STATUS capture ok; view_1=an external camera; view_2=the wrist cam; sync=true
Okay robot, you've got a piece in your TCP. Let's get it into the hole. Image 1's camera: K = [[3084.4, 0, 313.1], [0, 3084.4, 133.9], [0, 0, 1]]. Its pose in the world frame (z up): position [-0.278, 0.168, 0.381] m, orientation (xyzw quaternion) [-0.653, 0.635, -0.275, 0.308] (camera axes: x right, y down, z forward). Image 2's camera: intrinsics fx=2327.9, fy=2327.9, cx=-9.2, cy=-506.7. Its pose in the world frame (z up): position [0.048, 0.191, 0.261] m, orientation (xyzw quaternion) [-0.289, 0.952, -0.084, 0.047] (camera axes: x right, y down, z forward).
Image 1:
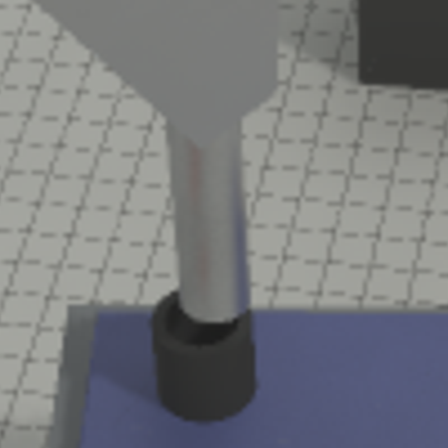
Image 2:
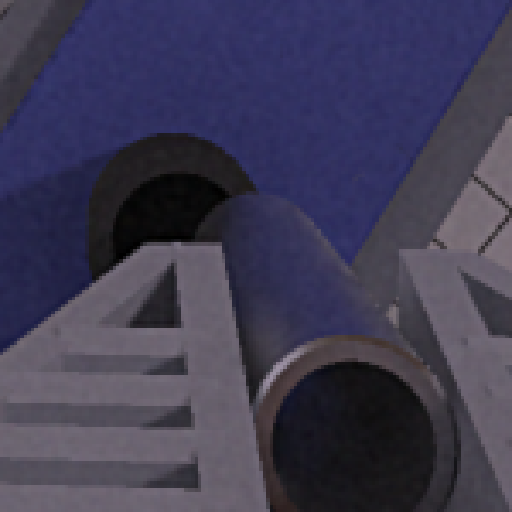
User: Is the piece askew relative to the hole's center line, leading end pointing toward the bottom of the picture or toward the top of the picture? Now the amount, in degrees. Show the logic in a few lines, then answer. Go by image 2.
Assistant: Leading end at (258, 264)
50 mm back along its center line: (328, 398)
If it were straight, that would be at (328, 398)
The difference has a component of 0.0 px toward the top of the picture
At about 20.55 px/mm, that's 0.0 / 20.55 = 0.0 mm
Its back end leans asin(0.0 / 50) = 0° that way
Answer: 0°
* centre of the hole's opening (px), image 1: (201, 319)
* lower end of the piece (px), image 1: (215, 297)
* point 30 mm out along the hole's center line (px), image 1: (189, 160)
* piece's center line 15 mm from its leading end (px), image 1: (209, 217)
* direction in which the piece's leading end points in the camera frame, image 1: [0.03, 0.75, 0.66]
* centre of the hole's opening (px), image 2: (180, 244)
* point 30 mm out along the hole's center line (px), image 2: (198, 305)
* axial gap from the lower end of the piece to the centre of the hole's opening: 8.8 mm
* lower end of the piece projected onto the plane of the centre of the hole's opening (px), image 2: (250, 248)
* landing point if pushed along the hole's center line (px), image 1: (219, 342)

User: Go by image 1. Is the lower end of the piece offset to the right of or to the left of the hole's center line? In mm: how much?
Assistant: 2.2 mm right

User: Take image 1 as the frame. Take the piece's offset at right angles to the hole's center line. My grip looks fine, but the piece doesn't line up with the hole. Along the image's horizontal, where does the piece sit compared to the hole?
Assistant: To the right of it.

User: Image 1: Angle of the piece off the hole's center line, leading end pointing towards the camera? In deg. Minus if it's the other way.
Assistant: 0
